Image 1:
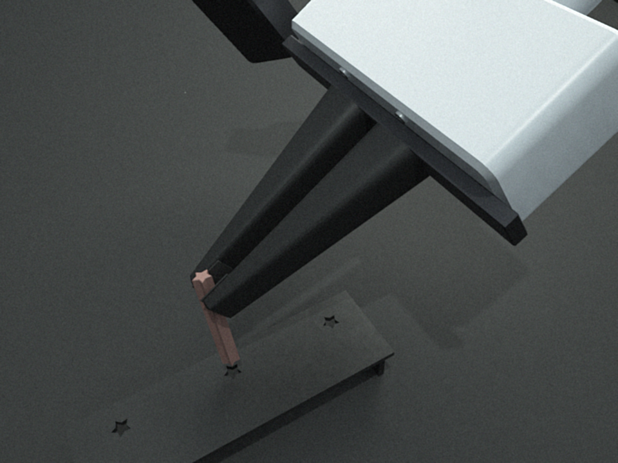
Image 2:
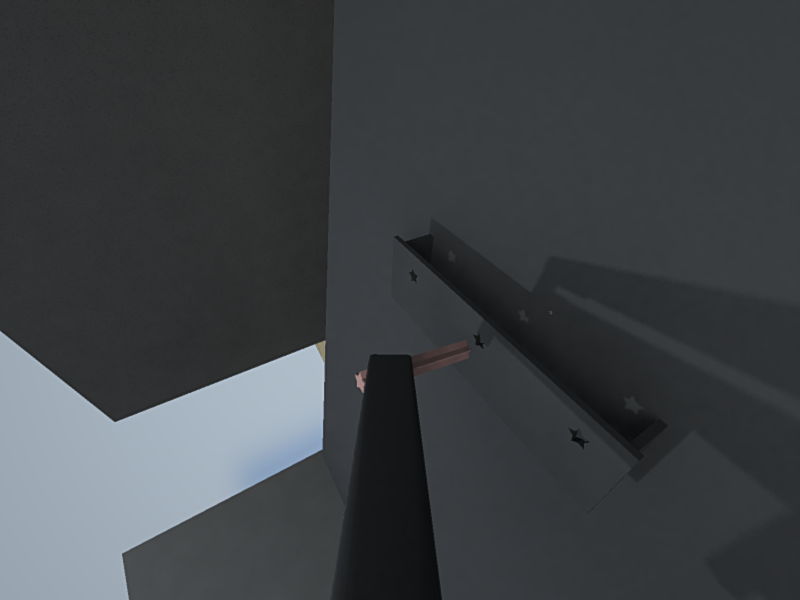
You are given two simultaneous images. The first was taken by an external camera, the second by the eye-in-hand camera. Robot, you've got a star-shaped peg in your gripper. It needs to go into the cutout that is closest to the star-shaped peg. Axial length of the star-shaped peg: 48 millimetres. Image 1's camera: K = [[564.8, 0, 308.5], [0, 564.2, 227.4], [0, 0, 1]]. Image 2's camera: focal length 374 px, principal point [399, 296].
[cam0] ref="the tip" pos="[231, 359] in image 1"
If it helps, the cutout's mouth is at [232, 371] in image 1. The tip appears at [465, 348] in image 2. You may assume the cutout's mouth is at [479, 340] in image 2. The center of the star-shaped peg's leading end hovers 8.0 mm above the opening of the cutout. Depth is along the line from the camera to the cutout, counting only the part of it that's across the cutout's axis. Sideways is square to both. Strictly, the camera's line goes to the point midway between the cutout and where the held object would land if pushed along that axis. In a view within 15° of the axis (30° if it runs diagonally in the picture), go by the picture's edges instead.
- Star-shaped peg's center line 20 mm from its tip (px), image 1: [219, 327]
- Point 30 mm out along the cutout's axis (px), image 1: [221, 332]
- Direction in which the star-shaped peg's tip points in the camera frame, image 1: [0.15, 0.79, 0.59]
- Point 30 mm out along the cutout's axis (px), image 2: [419, 369]
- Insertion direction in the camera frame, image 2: [0.85, -0.31, 0.42]
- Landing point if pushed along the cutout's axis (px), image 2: [480, 341]
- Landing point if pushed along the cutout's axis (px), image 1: [234, 369]
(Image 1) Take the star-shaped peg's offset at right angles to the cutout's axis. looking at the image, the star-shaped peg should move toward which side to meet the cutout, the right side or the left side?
the left side
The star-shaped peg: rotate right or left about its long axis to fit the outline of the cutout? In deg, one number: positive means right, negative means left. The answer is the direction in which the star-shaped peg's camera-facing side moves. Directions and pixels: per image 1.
-2
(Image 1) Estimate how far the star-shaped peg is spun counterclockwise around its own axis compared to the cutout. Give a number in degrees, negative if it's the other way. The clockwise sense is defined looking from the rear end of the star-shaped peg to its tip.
2
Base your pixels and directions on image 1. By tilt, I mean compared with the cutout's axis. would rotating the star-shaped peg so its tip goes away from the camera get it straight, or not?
yes
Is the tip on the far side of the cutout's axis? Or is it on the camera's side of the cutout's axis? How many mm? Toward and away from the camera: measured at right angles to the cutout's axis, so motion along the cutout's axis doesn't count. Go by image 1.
0.6 mm to the far side
